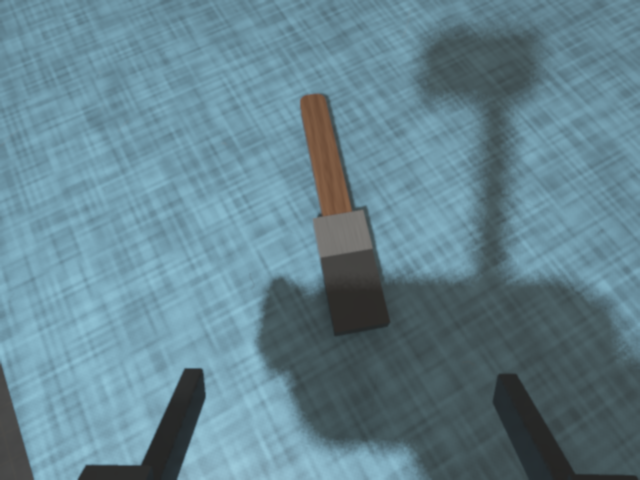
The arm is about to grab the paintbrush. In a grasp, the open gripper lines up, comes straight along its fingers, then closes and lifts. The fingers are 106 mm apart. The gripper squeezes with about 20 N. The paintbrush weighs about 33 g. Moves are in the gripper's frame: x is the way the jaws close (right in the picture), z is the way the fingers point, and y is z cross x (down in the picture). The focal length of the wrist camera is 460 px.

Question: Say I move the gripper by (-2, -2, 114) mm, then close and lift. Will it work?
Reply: Yes

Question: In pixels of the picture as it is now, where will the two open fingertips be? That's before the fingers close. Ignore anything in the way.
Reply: (248, 251) and (426, 253)

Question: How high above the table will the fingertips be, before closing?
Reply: 12 mm

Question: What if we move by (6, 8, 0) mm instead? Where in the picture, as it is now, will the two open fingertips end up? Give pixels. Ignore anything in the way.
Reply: (223, 399) and (505, 404)

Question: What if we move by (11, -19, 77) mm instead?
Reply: (260, 251) and (470, 254)

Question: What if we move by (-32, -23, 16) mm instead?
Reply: (126, 303) and (404, 308)

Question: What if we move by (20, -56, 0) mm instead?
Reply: (251, 242) and (581, 247)
